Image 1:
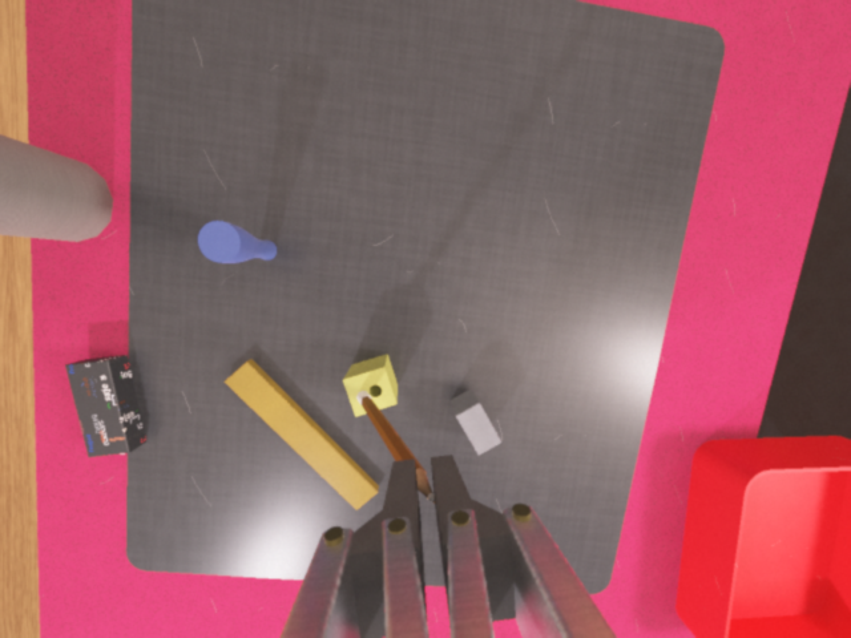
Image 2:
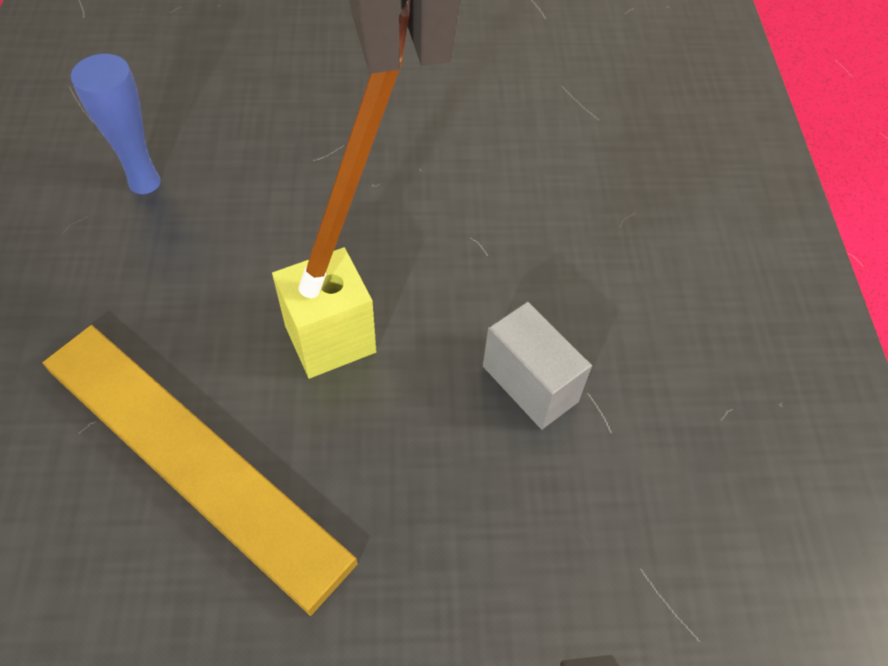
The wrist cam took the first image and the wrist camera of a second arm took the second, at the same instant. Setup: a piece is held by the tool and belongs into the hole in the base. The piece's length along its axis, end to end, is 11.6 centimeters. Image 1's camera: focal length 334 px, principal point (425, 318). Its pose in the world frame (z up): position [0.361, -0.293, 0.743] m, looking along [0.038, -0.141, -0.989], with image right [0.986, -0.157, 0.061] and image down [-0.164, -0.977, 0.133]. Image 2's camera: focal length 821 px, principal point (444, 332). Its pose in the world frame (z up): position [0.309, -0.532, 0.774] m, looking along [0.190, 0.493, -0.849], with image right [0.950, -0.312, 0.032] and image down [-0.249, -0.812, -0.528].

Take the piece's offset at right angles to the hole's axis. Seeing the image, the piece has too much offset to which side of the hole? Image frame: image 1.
The left
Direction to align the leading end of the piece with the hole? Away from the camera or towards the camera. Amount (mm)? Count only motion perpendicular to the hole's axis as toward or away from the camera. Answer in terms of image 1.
5 mm towards
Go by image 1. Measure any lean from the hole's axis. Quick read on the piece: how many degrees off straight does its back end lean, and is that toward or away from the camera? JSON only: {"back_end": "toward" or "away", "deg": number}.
{"back_end": "toward", "deg": 8}
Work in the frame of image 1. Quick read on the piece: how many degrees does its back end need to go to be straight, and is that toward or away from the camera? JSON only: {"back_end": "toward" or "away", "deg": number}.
{"back_end": "away", "deg": 8}
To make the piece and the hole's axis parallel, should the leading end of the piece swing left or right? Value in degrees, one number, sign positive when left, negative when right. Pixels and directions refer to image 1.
-17
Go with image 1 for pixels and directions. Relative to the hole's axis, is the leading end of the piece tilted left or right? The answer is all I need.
left
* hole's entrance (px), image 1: (375, 391)
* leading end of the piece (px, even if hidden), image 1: (362, 395)
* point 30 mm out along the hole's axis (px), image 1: (370, 410)
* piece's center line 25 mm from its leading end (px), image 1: (371, 408)
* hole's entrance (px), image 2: (331, 284)
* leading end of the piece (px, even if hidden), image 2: (308, 291)
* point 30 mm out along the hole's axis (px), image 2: (323, 230)
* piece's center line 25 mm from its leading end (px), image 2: (324, 244)
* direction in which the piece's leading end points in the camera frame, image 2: [-0.34, 0.57, 0.75]
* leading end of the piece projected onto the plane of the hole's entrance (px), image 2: (308, 292)
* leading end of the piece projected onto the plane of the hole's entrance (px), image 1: (362, 395)
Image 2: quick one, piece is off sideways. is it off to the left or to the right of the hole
to the left
